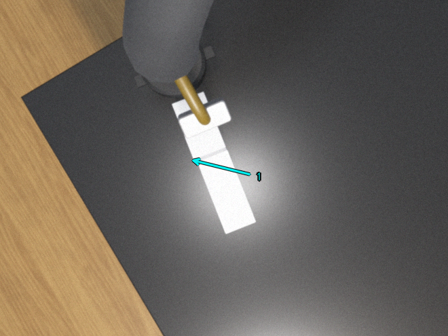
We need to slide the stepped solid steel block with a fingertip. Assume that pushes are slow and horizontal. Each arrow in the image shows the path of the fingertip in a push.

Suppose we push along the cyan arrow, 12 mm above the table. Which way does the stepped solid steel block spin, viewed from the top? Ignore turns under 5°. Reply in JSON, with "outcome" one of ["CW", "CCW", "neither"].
{"outcome": "CW"}
